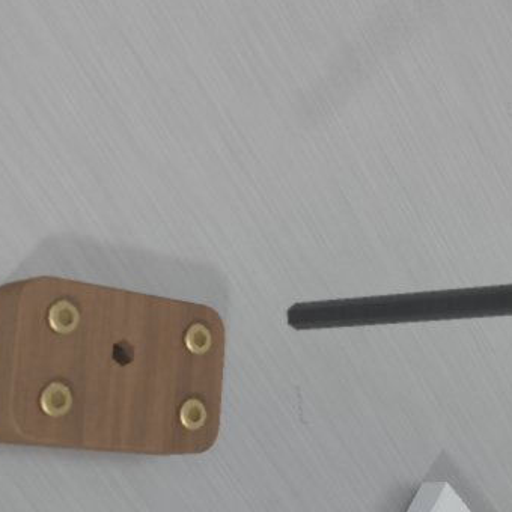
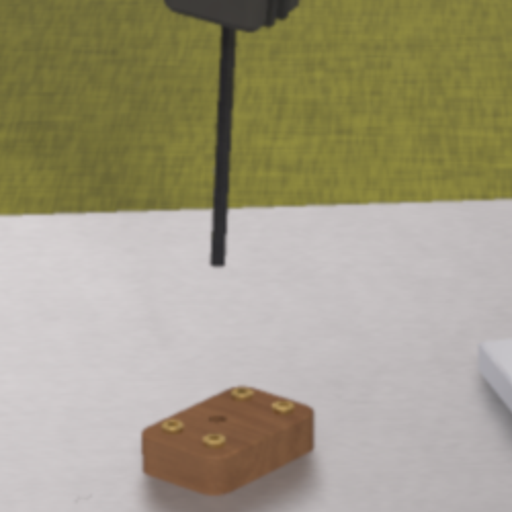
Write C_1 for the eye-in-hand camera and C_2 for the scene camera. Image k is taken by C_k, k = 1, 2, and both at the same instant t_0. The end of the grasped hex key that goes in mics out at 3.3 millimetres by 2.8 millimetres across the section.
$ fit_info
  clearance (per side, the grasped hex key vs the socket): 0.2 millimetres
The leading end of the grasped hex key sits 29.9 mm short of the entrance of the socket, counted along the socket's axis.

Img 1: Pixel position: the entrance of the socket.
[123, 352]

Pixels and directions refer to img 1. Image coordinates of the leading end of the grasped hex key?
[295, 316]

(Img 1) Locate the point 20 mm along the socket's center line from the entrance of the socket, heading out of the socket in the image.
[220, 339]

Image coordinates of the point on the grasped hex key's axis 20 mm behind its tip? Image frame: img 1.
[421, 306]

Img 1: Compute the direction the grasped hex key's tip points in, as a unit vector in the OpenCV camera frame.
[-0.81, 0.07, 0.58]

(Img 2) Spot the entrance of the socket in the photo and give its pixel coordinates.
[218, 419]

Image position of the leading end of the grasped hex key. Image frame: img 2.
[217, 265]

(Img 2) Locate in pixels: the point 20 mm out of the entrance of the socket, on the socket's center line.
[217, 321]

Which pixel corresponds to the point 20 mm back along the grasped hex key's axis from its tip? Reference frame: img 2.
[222, 164]

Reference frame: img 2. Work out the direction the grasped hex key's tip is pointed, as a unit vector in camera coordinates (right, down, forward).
[-0.06, 0.93, 0.36]

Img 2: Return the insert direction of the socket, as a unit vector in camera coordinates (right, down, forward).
[-0.01, 0.93, 0.36]

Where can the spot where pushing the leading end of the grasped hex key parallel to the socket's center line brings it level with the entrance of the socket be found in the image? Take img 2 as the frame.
[218, 411]

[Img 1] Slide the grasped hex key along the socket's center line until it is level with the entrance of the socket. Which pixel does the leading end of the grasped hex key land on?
[143, 338]

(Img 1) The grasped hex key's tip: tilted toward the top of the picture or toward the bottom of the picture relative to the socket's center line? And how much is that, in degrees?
3° up

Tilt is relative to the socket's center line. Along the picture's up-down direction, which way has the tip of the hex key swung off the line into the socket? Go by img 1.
Upward

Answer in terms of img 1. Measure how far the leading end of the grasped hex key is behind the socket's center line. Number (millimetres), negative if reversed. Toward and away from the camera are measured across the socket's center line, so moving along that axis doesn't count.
3

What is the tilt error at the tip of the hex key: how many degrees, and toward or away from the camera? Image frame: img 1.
2° toward the camera

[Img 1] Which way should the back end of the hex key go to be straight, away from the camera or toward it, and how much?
Toward the camera, 2 degrees.

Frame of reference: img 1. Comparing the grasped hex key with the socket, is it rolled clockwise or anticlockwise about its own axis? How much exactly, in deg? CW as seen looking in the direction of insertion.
12° anticlockwise

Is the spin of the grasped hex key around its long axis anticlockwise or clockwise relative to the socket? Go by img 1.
Anticlockwise
